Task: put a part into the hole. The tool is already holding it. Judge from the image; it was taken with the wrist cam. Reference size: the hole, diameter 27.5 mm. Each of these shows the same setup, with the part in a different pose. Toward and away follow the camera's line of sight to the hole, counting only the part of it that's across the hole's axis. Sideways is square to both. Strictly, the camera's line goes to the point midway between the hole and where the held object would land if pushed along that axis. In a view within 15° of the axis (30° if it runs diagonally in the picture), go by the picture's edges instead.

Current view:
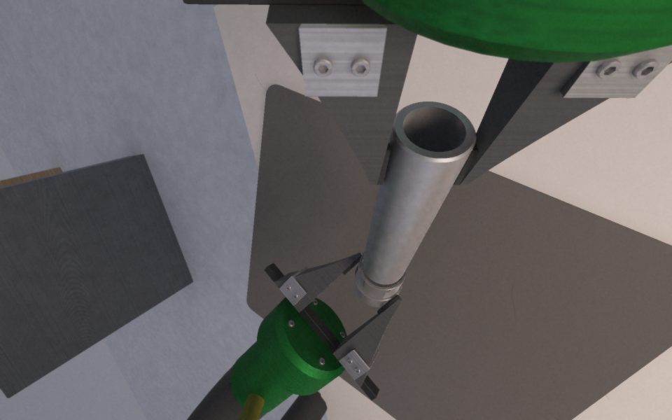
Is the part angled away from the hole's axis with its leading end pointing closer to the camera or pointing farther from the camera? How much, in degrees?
0 deg

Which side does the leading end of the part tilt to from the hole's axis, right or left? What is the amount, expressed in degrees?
0 deg
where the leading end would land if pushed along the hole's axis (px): (382, 266)

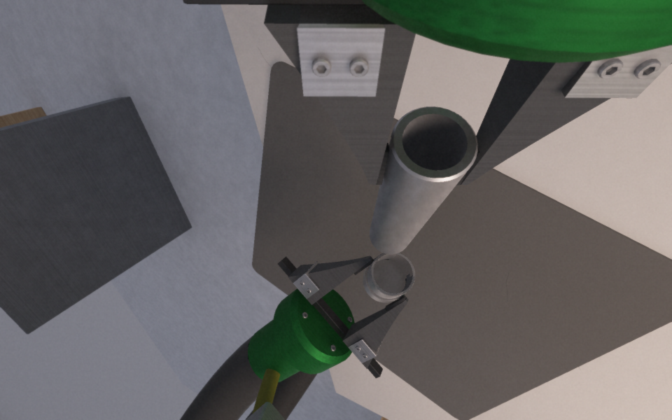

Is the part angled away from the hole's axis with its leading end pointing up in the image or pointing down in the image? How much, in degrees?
2 deg up

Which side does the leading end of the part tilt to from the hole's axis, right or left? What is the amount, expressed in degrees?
4 deg right
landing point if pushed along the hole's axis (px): (384, 241)

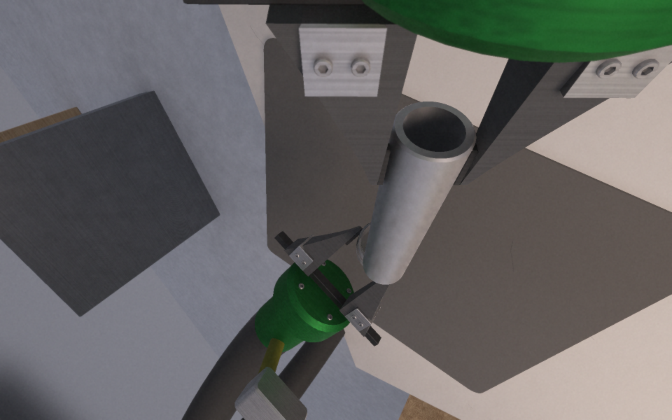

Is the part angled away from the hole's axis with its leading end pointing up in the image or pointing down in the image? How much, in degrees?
13 deg down

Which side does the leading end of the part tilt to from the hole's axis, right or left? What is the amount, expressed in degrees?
4 deg left
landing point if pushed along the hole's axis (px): (382, 266)

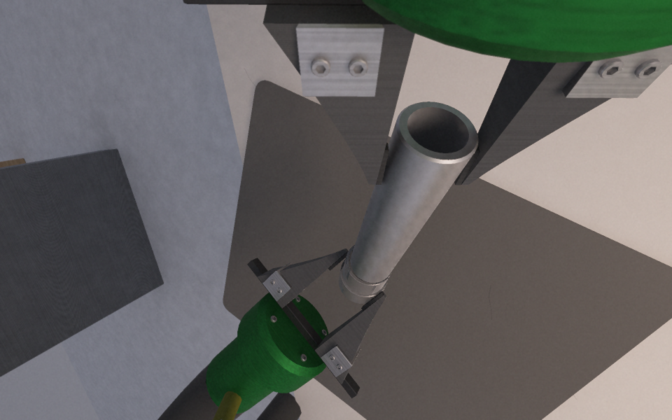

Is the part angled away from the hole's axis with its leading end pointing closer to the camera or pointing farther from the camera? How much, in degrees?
2 deg farther

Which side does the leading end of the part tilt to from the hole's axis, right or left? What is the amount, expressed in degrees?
1 deg left
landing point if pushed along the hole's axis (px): (370, 264)

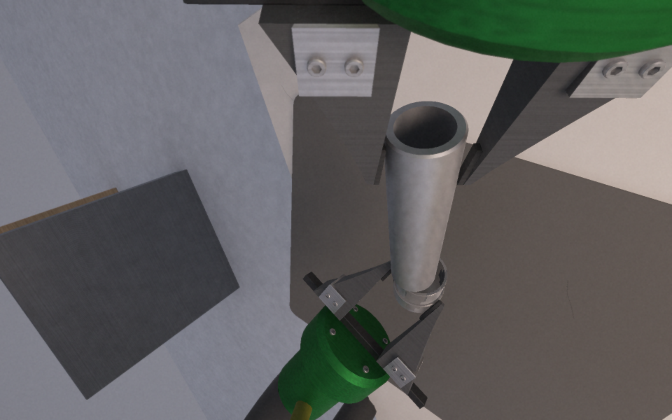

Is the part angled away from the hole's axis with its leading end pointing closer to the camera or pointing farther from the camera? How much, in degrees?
2 deg closer

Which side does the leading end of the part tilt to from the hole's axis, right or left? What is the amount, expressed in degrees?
3 deg right
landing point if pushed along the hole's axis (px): (412, 271)

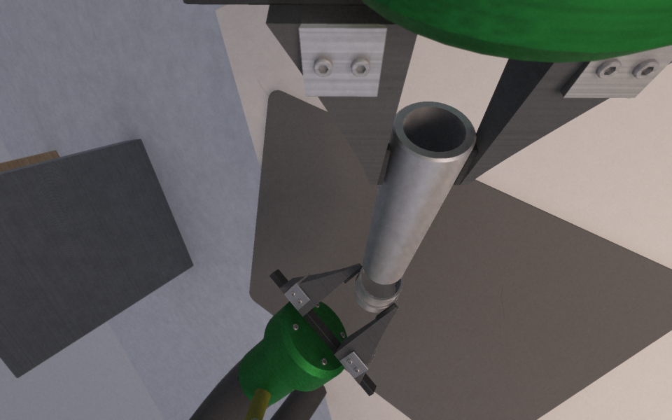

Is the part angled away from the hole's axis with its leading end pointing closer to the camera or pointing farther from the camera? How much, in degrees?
3 deg closer

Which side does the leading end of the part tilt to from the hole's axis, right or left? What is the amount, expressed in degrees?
2 deg right
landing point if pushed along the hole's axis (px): (378, 274)

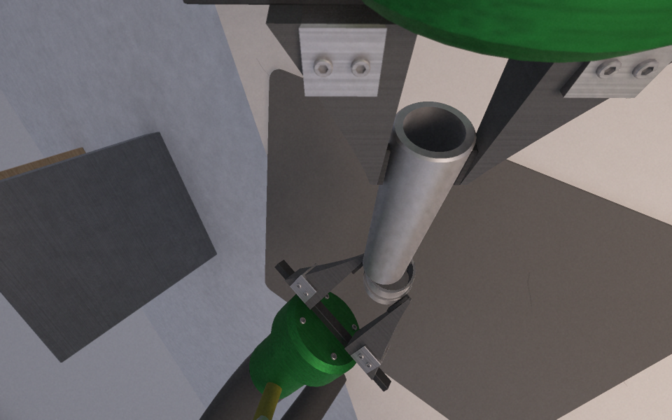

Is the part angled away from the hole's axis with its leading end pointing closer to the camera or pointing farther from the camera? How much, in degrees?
7 deg closer

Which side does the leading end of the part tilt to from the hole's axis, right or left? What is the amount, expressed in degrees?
1 deg left
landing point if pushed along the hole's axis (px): (383, 264)
